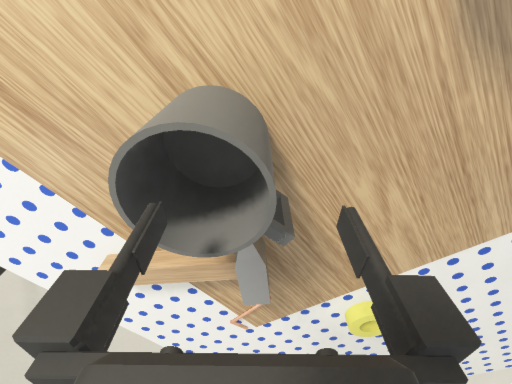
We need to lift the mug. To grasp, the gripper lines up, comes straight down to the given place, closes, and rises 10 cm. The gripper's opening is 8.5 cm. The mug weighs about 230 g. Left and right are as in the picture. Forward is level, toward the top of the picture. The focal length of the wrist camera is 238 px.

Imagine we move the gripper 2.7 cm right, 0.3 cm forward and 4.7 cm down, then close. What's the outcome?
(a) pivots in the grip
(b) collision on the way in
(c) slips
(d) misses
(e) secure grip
e

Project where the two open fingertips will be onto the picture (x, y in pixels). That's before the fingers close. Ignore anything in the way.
(229, 162) and (360, 165)

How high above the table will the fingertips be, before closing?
4.5 cm
